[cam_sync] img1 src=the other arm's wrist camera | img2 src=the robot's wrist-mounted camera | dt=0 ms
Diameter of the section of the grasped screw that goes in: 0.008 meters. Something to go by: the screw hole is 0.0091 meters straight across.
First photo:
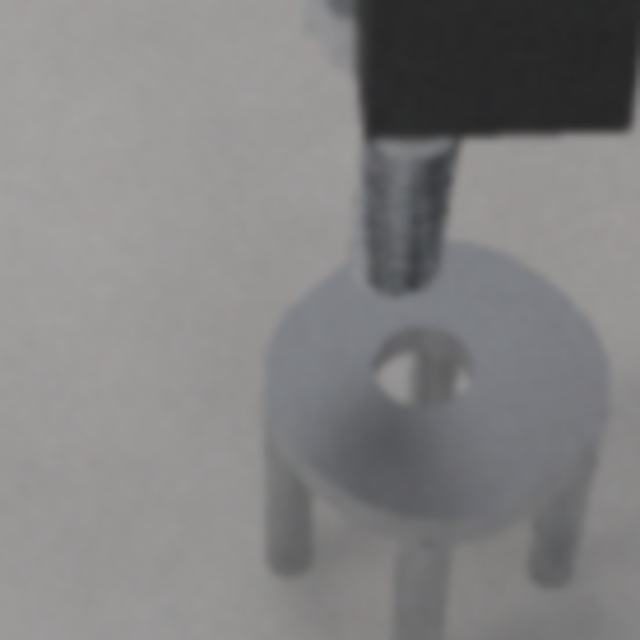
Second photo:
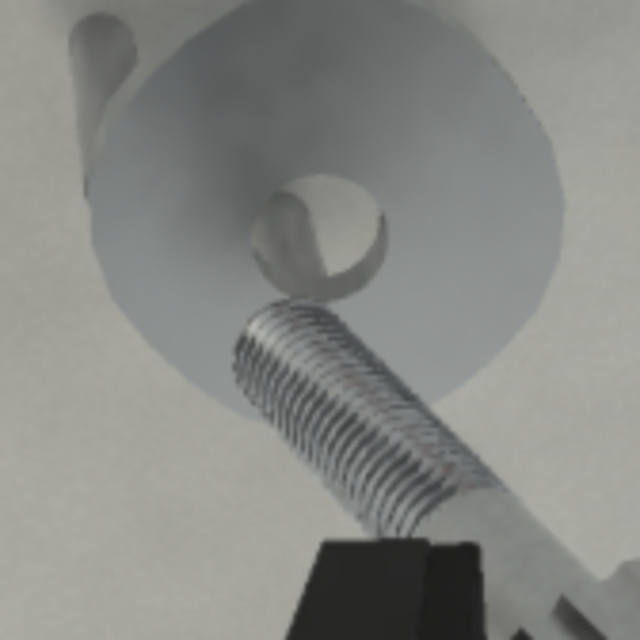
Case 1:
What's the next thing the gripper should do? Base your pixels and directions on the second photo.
Tilt the grasped screw's tail end 15 degrees to the left and 3 degrees toward the viewer, pivoting on its leading end. Move the grasped screw 4 mm to the right and 2 mm toward the viewer. Then slide it straight in.

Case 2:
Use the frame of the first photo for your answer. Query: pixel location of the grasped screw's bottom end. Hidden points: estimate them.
(394, 260)

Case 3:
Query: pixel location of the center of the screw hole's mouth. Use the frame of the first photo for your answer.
(423, 366)

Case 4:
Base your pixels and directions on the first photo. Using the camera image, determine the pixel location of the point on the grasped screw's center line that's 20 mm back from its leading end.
(408, 159)

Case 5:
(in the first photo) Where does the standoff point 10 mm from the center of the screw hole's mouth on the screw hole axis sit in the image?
(429, 298)

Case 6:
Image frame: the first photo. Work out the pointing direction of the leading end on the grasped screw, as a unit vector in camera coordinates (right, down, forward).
[-0.02, 0.32, 0.95]

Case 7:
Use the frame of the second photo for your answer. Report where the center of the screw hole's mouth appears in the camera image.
(320, 239)

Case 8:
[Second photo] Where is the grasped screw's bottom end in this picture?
(287, 353)

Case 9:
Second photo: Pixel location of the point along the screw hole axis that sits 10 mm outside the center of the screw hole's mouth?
(338, 301)

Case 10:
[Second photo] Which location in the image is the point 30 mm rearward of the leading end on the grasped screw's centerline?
(486, 565)

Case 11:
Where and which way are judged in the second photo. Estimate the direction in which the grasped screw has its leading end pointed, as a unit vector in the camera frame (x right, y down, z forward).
[-0.47, -0.52, 0.72]

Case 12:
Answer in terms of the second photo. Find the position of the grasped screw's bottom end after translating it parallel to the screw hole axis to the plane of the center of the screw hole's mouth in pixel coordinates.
(270, 283)

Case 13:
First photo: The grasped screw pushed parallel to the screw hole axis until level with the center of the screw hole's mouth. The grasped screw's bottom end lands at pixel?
(390, 335)

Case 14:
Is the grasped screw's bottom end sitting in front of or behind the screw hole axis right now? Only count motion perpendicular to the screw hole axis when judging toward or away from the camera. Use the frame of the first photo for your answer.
Behind

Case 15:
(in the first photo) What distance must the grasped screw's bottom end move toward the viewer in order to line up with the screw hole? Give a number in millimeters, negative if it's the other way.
+3
